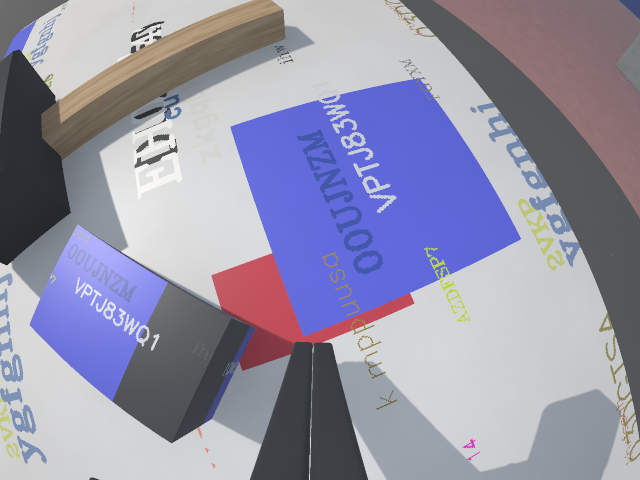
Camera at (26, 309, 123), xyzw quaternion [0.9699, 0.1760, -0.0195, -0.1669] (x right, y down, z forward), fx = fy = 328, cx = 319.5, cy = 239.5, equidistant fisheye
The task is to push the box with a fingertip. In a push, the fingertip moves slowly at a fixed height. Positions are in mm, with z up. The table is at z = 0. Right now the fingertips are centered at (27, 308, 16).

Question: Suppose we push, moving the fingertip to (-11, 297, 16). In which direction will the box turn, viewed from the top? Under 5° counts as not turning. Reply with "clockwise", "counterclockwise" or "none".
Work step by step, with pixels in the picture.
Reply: The push goes from (312, 354) to (195, 340).
In the picture, it goes mostly left.
The center of mass is at (140, 330). Projected to the push's height, it's at (144, 331).
The push's line passes through the center of mass.
Pushing left, through the center of mass, slides it with almost no turn.
Answer: none
